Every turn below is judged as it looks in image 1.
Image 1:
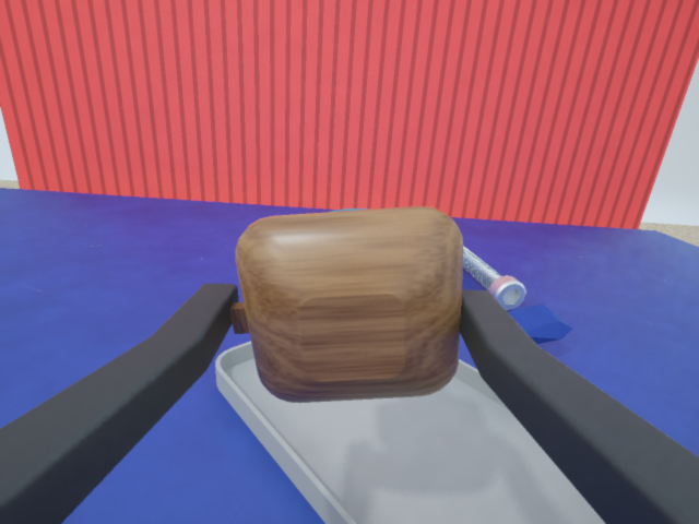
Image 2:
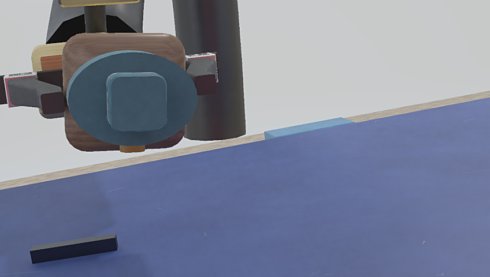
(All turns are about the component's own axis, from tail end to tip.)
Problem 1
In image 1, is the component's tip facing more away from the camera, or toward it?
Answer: Away
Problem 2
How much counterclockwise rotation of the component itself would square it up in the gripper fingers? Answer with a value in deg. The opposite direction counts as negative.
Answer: -5.6
